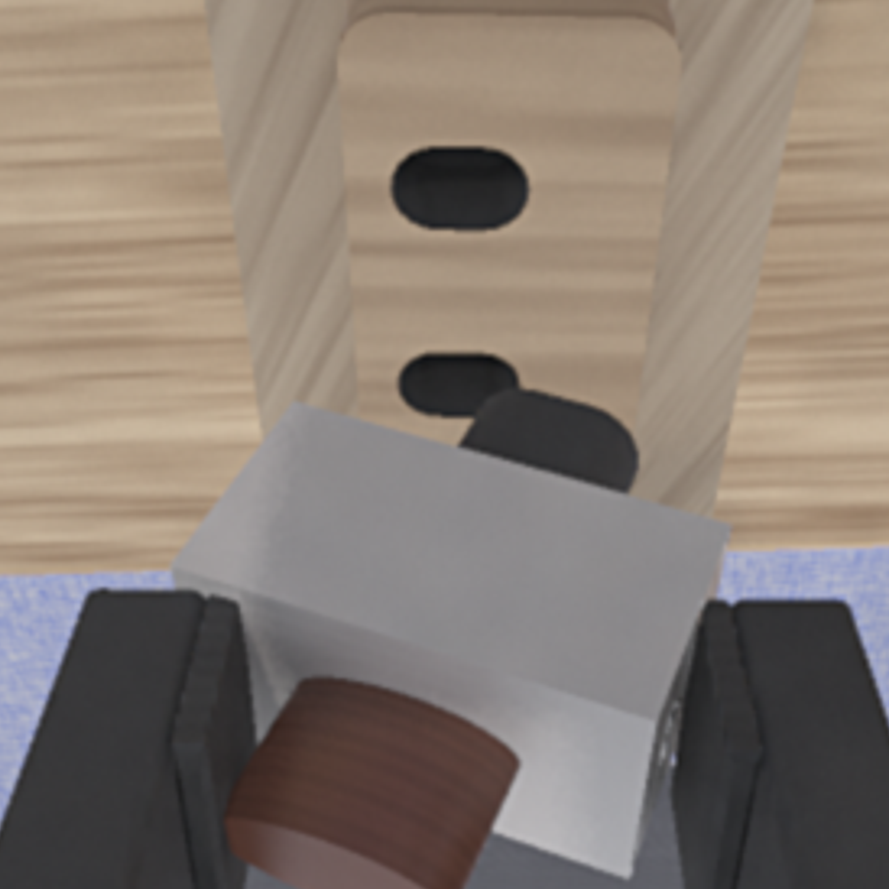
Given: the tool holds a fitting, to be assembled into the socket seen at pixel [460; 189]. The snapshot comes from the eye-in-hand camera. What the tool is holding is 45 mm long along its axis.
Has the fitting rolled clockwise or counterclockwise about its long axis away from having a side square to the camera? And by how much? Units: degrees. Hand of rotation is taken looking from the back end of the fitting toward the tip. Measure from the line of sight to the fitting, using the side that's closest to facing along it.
counterclockwise, 17°

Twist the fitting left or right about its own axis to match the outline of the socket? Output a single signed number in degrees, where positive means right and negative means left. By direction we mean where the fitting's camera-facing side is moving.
0

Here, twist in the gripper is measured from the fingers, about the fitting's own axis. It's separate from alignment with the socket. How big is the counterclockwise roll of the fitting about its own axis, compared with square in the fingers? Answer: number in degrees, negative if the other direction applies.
0

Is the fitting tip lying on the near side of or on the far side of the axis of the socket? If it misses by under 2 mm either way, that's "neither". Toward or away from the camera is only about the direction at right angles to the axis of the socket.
near side

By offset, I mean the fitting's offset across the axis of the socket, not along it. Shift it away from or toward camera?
Away

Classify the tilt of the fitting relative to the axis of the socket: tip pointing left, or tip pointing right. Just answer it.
right

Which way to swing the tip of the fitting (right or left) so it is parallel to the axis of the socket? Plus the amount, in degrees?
left, 21°

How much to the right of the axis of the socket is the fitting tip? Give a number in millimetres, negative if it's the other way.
10

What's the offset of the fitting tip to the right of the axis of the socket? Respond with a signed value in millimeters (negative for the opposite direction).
10

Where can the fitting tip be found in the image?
(559, 438)

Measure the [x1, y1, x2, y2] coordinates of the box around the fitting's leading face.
[485, 388, 637, 487]

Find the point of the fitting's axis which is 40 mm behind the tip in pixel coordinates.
(363, 806)

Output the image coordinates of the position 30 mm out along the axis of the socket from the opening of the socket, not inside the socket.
(455, 355)

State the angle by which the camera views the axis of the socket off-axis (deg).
32°

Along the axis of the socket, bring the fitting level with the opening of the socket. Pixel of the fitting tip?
(545, 146)
